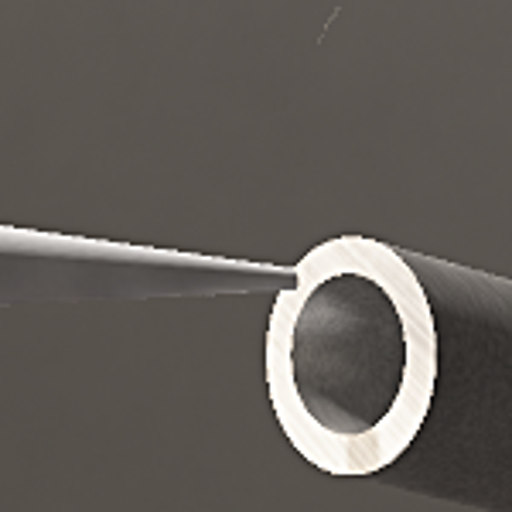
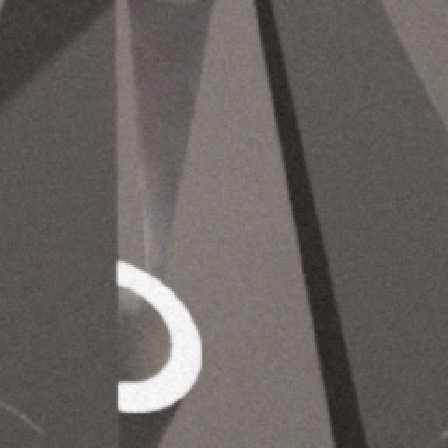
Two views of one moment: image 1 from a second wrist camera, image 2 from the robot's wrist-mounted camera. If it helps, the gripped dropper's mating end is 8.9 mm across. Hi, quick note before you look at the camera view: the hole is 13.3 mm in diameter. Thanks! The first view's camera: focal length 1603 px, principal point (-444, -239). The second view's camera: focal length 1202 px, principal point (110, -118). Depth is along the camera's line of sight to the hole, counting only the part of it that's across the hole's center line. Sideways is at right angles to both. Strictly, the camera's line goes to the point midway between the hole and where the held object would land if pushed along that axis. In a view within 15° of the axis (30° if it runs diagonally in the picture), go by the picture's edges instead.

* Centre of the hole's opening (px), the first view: (345, 352)
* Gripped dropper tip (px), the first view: (293, 279)
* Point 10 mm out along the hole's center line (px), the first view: (246, 326)
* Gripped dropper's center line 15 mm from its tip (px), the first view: (121, 271)
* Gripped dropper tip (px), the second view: (155, 273)
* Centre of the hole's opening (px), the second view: (115, 330)
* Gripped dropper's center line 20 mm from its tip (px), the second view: (163, 130)
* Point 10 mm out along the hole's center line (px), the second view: (145, 266)
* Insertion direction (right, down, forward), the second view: [-0.31, 0.83, 0.46]
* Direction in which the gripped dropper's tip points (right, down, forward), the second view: [-0.02, 0.88, 0.48]
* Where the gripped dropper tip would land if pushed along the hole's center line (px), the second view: (139, 307)
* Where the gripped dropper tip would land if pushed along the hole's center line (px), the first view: (347, 294)
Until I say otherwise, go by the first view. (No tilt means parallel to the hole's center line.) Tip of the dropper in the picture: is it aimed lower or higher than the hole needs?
higher
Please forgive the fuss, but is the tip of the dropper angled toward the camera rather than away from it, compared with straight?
Yes
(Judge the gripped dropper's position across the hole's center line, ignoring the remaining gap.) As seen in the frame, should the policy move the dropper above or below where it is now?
Below
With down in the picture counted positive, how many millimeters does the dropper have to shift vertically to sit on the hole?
4.8 mm
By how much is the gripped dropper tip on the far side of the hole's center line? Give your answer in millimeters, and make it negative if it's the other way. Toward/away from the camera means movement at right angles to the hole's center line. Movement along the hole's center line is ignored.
+0.9
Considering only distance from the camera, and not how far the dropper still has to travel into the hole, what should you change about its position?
Move it closer to the camera
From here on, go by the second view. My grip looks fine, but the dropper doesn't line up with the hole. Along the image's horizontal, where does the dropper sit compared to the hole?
To the right of it.
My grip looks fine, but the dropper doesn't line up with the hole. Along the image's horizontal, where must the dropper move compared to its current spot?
To the left of it.
